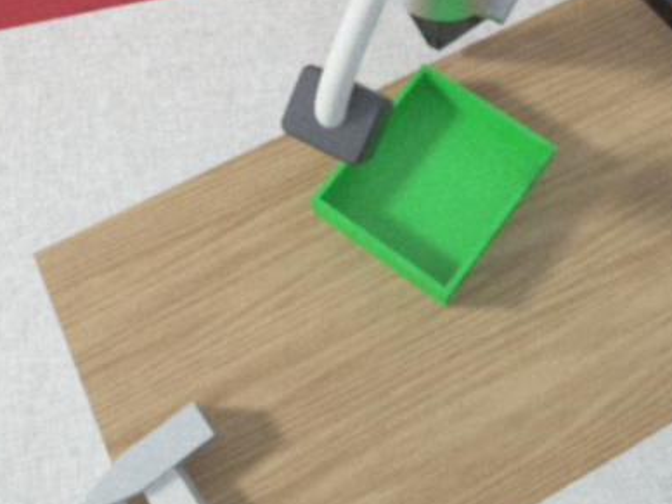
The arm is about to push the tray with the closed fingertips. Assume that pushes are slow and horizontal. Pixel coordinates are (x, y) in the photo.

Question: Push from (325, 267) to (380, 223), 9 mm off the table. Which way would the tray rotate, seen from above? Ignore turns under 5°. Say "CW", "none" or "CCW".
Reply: none
